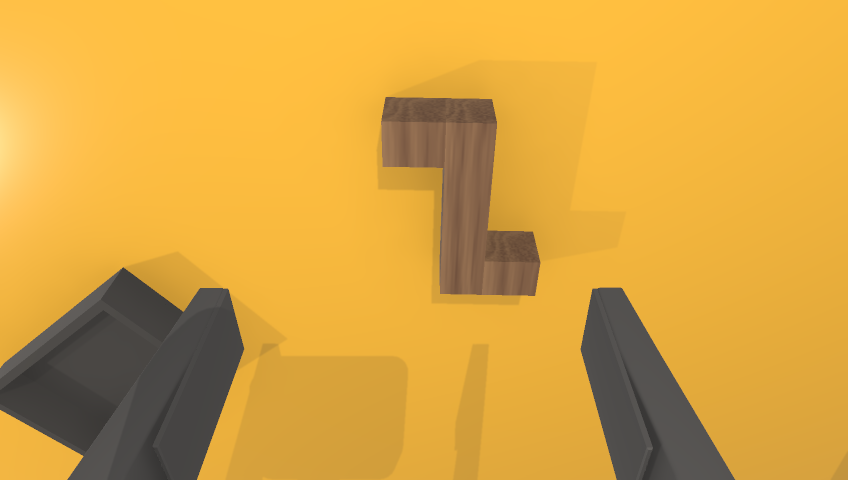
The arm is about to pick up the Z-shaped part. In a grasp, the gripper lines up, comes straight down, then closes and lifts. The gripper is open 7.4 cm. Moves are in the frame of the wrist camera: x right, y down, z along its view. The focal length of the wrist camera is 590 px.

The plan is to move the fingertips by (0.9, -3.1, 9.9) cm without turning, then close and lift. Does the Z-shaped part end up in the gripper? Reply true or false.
true

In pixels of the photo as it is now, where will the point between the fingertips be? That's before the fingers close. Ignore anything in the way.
(441, 203)

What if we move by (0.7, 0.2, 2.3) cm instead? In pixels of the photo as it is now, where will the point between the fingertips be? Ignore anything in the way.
(441, 313)
